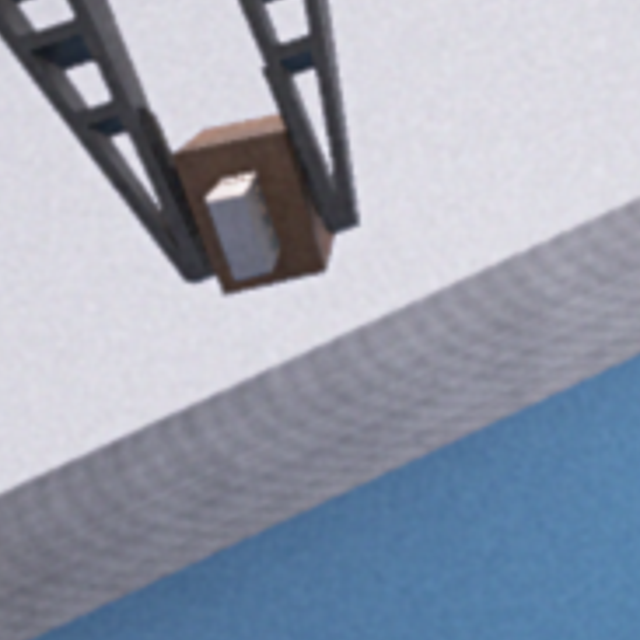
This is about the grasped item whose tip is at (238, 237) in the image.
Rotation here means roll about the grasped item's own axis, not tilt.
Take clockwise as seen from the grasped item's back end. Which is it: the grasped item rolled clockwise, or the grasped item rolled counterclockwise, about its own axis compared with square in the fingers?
counterclockwise
